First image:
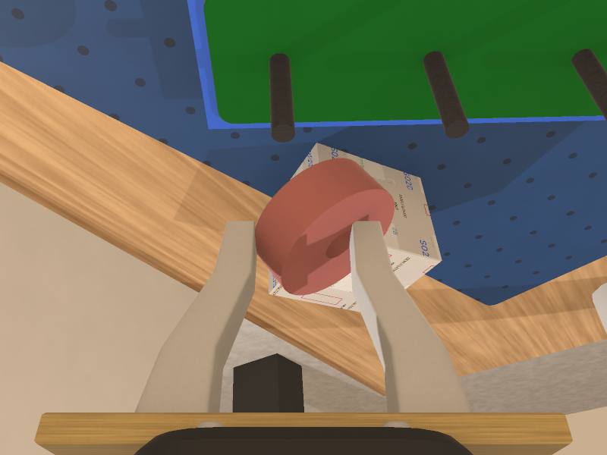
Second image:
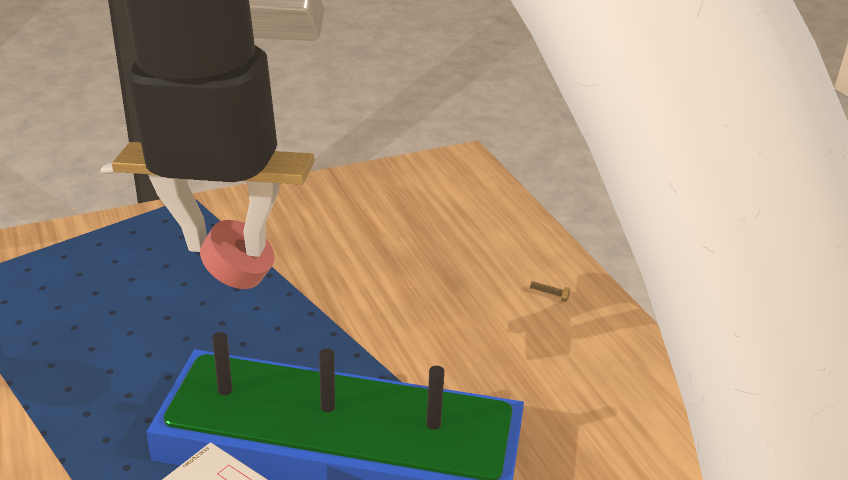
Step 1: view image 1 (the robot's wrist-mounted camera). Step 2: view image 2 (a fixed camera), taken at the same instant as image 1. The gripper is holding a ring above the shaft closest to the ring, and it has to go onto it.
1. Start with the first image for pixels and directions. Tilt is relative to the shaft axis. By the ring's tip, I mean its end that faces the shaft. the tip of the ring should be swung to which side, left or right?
right
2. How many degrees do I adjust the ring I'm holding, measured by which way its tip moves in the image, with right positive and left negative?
31°
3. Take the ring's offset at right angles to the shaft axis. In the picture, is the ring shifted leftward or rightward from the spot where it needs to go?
It's shifted rightward.
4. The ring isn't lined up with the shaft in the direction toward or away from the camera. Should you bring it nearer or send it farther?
Farther
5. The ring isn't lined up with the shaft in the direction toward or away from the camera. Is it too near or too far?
Too near
